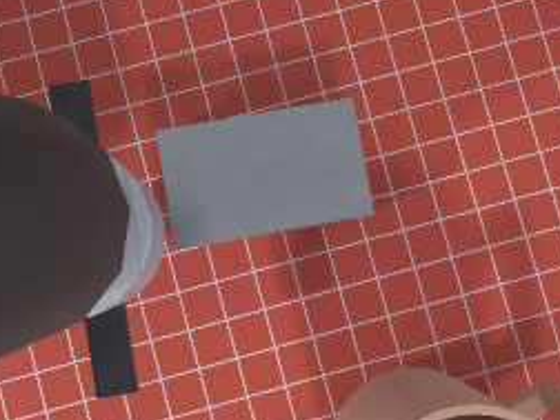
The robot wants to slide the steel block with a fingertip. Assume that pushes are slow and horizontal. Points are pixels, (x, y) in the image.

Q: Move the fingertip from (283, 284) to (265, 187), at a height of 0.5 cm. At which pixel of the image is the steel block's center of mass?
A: (263, 176)

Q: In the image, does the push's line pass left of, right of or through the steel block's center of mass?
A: Through it

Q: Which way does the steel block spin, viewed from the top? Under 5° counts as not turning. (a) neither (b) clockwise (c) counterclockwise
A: a
